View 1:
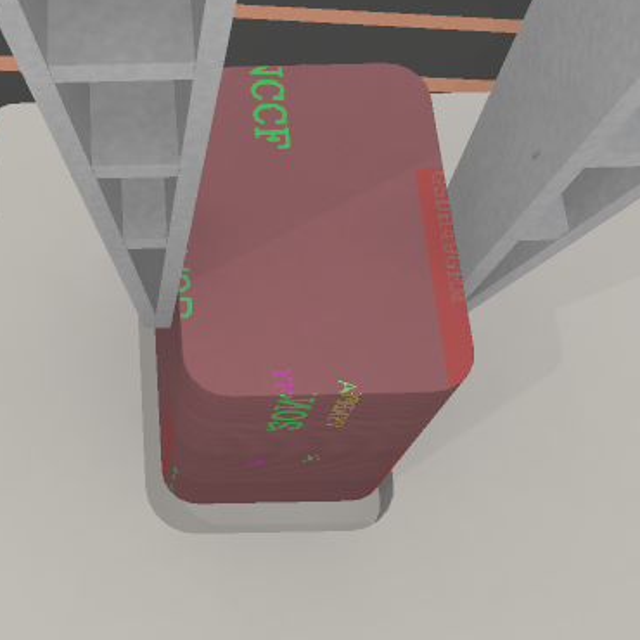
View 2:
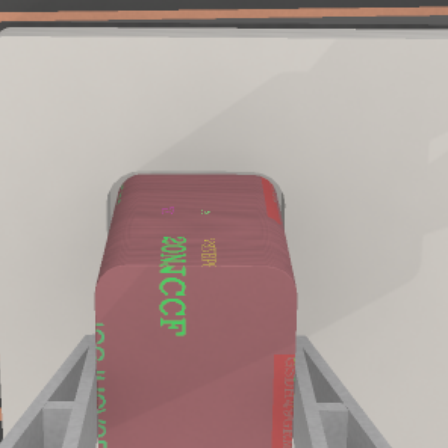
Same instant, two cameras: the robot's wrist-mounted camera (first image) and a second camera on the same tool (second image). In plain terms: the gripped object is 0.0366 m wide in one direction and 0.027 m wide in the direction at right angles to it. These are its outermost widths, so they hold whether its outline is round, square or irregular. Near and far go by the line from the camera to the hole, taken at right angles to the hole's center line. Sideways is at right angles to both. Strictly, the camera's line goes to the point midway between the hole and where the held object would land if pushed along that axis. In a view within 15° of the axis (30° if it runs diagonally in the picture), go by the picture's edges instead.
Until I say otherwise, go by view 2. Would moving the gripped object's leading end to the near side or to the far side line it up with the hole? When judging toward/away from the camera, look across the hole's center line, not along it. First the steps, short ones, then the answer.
View 2: leading end at [196, 274], hole at [195, 280]
View 1: leading end at [262, 362], hole at [259, 378]
Let g be the gap along the axis, d the offset away from view 2's camera, and s the offset to the right in view 2
s ≈ 0.3 mm
In view 2 it looks -1.0 mm out along the axis: 0.42 g + 0.91 d = -1.0
In view 1 it looks 1.9 mm out along the axis: 0.39 g - 0.85 d + 0.35 s = 1.9
Solving: g = 1.1 mm, d = -1.6 mm
=> far side

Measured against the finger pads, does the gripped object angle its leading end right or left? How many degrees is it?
0 degrees
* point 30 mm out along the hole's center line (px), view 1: [298, 272]
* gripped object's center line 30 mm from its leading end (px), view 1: [300, 253]
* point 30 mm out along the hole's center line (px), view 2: [194, 368]
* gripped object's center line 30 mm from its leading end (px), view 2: [195, 362]
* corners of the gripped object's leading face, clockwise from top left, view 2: [117, 173], [277, 174], [272, 369], [120, 368]
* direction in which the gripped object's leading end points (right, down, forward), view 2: [0.01, -0.26, 0.97]
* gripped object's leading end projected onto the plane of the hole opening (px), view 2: [196, 271]
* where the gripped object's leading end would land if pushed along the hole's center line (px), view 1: [261, 366]
